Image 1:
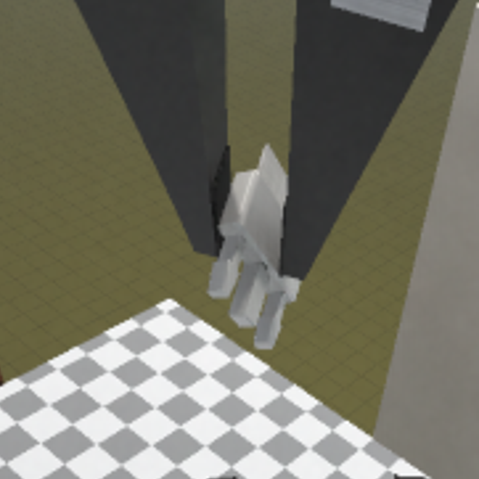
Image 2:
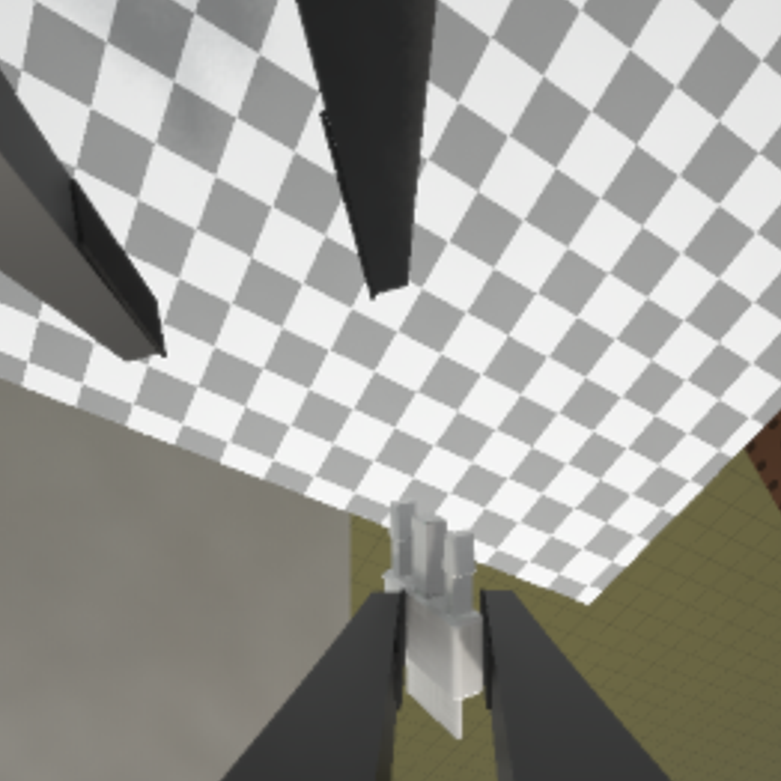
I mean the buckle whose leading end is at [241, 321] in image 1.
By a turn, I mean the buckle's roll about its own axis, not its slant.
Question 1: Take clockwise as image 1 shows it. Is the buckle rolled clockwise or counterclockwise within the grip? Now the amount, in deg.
30° counterclockwise
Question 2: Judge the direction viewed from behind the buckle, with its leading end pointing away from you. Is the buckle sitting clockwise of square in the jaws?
Yes
